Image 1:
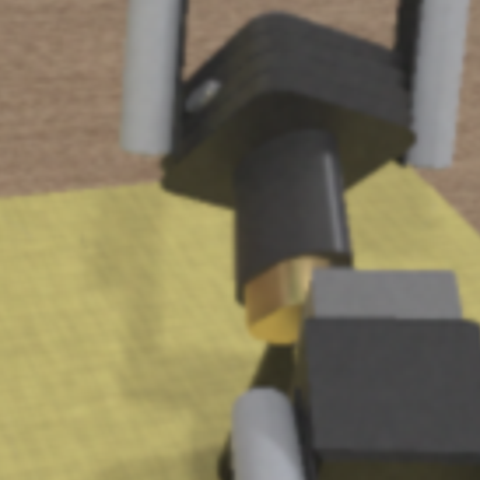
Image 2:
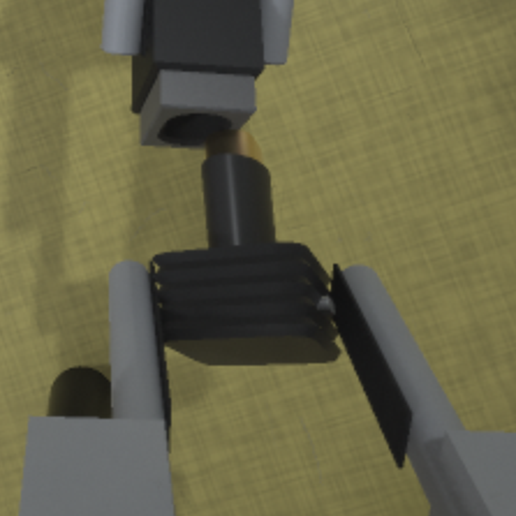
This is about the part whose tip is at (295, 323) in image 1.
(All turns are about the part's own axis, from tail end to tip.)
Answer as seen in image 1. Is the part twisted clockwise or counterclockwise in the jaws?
clockwise

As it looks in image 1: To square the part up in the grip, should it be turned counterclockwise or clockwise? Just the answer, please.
counterclockwise

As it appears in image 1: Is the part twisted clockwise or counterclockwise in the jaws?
clockwise

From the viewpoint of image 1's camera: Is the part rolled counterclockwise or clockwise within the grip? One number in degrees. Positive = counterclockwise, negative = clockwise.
-24

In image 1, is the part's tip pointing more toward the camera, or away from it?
toward
